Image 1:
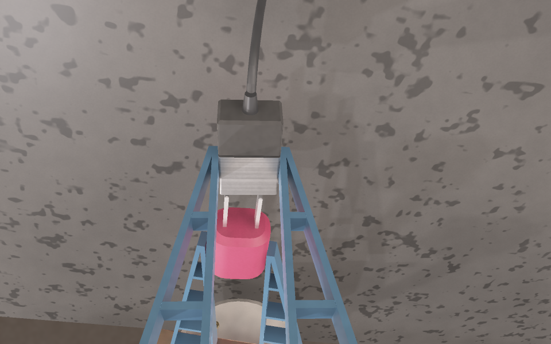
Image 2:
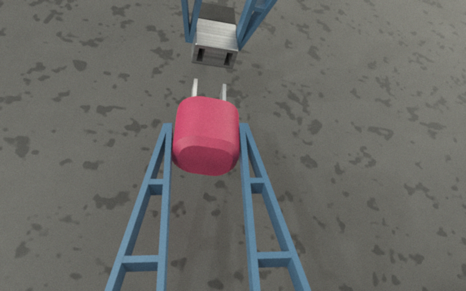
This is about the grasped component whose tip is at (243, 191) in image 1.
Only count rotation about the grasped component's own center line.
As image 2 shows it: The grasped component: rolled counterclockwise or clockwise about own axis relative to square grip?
Clockwise
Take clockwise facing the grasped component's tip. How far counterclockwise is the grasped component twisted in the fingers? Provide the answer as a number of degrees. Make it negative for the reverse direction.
10
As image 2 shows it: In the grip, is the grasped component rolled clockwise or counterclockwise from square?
Clockwise
